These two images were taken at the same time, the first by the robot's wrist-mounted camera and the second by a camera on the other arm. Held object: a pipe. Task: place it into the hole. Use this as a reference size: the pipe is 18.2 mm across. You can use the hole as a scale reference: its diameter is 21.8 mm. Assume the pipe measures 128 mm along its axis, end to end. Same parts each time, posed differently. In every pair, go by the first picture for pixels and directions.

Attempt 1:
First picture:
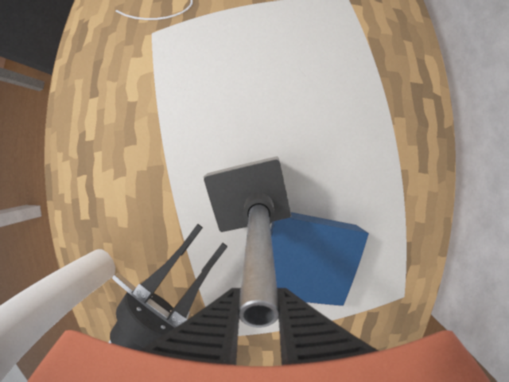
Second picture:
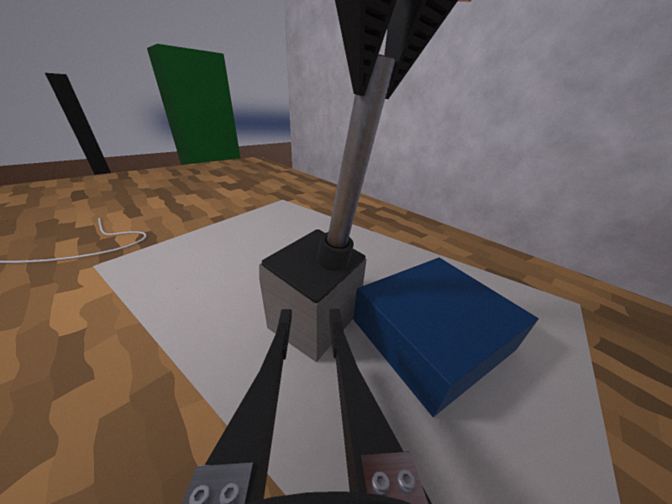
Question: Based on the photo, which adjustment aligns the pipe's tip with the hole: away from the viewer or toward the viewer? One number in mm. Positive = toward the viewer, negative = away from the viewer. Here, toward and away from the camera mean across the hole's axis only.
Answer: 0.0
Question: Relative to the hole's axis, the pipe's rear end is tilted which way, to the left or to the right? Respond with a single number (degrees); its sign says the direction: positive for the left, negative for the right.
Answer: 0
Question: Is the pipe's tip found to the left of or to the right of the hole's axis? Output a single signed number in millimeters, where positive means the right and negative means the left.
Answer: 0.0
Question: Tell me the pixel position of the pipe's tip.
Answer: [258, 214]
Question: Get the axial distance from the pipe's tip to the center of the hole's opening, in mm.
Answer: 0.2

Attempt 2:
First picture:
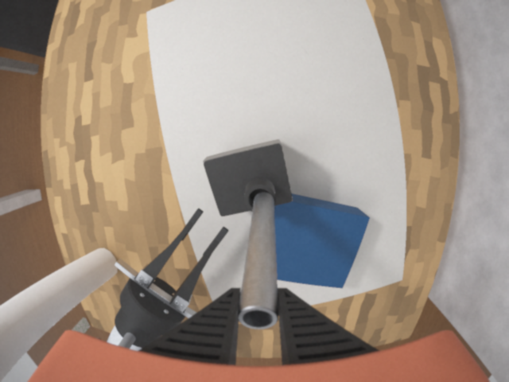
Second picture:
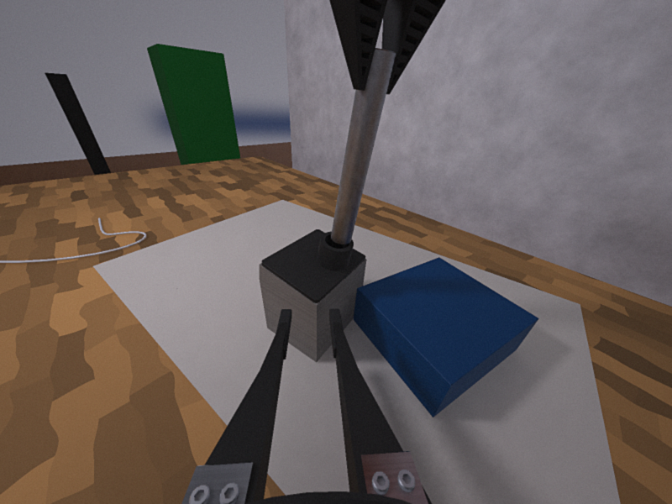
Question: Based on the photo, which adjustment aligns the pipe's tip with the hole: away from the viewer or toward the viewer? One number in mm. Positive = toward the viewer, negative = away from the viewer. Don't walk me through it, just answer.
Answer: 0.7
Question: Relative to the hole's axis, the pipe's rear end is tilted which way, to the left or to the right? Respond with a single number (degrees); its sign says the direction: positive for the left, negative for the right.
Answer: 2
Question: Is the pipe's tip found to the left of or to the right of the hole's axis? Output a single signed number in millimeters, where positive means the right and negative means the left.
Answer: 3.5
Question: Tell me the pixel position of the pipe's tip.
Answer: [263, 201]
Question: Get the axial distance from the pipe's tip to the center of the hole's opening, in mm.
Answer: 2.6
